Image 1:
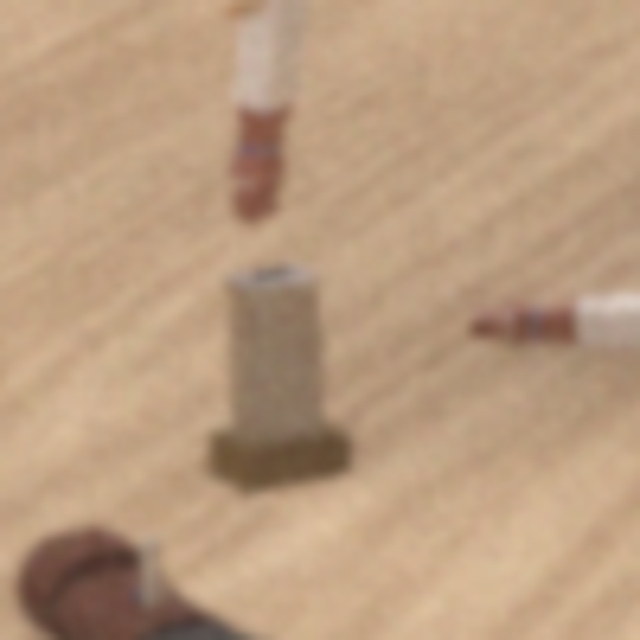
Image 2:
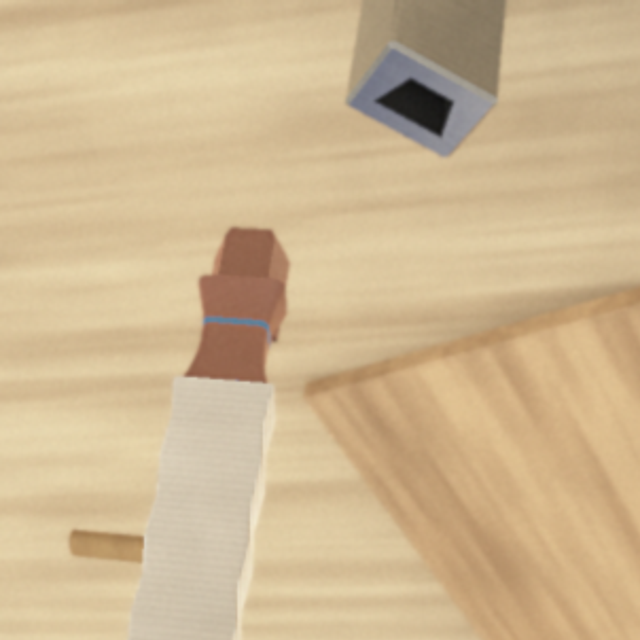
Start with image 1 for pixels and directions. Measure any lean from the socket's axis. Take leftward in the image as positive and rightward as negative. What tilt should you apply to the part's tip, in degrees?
-8°

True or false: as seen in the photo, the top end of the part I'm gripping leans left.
False

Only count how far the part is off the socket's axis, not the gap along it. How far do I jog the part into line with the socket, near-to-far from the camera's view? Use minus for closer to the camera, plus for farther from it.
+13.8 mm

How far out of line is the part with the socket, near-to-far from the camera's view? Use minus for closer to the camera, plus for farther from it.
-13.8 mm

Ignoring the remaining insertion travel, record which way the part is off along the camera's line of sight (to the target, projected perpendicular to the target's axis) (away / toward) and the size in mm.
Toward, 13.8 mm

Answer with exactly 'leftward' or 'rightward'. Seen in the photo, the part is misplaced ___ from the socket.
leftward

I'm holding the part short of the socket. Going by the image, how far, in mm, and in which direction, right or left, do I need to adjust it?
2.5 mm, right

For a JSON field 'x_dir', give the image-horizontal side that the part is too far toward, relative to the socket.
left

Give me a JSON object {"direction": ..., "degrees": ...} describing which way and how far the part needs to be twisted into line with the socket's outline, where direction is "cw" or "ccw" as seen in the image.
{"direction": "cw", "degrees": 30}

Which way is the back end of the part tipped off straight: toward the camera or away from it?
The back end is tipped toward the camera.
